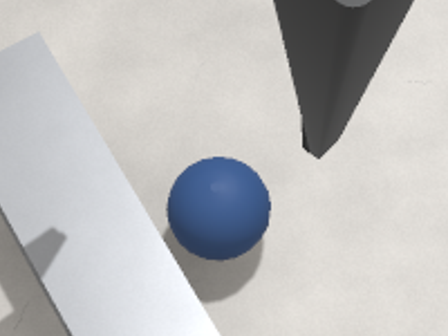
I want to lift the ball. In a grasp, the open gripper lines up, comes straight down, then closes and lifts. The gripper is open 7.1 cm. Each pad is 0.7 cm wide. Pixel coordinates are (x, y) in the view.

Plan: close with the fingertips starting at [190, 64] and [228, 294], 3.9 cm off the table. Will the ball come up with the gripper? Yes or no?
No
